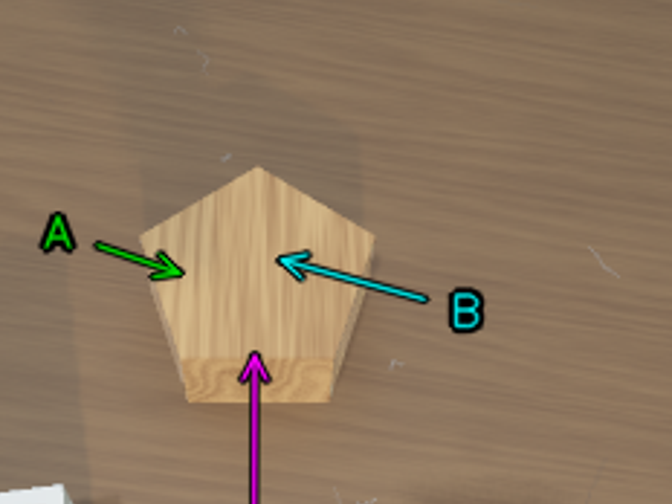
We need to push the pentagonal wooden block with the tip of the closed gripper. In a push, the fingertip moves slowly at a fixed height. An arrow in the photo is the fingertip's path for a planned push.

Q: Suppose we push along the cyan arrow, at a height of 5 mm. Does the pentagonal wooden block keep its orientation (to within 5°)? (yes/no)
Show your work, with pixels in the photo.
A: The push goes from (424, 299) to (281, 260).
In the photo, it goes mostly left.
The center of mass is at (258, 294). Projected to the push's height, it's at (258, 309).
The push's line passes above the center of mass.
Pushing left, above the center of mass, turns it counterclockwise.
Answer: no
